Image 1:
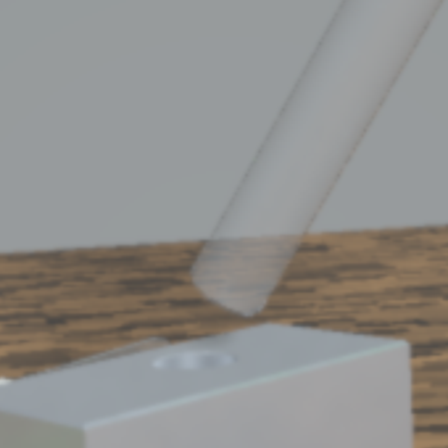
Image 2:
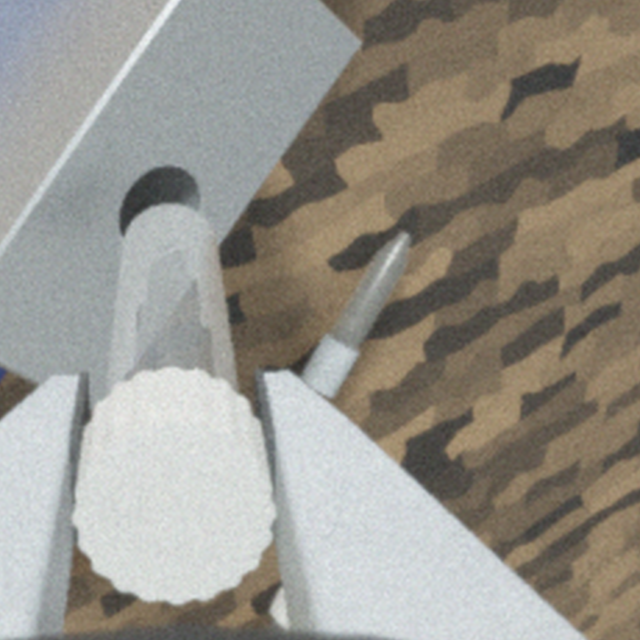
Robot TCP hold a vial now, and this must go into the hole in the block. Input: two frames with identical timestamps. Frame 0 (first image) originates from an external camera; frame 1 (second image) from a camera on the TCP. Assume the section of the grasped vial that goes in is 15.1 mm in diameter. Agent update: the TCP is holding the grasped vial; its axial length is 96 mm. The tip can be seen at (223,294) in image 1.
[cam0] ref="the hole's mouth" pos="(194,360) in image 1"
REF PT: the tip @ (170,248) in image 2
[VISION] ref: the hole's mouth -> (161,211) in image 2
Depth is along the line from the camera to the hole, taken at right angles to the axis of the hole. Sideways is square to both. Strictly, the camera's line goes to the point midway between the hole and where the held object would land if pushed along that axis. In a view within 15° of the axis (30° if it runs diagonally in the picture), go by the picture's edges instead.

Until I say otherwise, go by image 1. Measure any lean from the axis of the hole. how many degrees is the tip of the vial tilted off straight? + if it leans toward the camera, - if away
-17°

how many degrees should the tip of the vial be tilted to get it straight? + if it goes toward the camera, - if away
+17°

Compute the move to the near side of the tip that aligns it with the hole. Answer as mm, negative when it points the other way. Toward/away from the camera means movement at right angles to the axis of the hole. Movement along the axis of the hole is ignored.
-0.6

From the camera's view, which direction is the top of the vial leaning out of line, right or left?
Right

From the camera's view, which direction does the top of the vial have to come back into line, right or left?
Left
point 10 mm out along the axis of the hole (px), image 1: (192,308)
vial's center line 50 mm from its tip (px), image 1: (355,65)
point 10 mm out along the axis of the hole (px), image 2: (194,233)
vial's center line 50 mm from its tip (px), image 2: (171,352)
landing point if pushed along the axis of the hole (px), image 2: (129,220)
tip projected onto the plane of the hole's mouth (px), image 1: (227,358)
